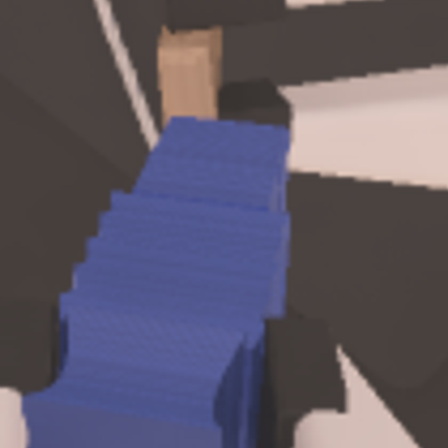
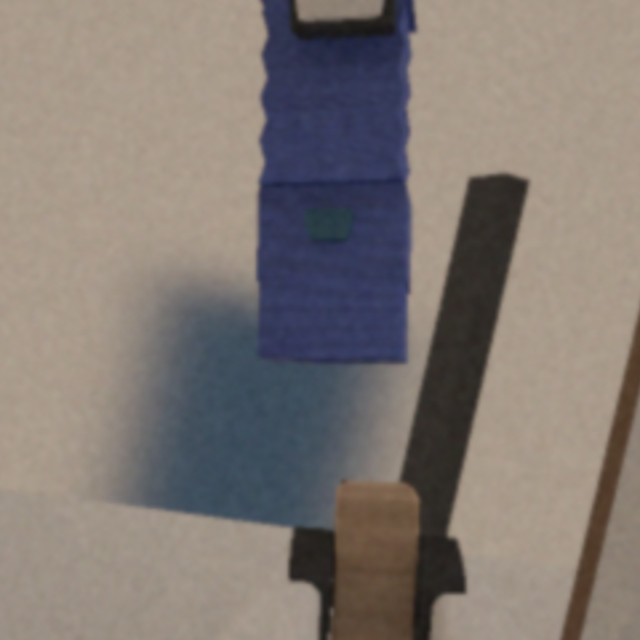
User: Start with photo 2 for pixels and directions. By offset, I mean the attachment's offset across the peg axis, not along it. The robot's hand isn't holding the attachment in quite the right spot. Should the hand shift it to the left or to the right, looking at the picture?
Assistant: It should shift it to the right.
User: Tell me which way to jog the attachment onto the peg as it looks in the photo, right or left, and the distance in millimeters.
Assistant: Right, 8.2 millimeters
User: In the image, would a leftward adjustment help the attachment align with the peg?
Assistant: No
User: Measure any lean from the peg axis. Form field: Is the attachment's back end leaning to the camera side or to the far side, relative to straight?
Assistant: The back end leans 7° to the far side.
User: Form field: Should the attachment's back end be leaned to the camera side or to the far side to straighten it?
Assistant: The back end should be leaned 7° to the camera side.
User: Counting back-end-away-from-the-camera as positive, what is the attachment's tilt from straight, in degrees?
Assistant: 7 degrees
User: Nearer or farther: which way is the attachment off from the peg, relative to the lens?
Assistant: Nearer
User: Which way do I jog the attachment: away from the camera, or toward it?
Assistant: away
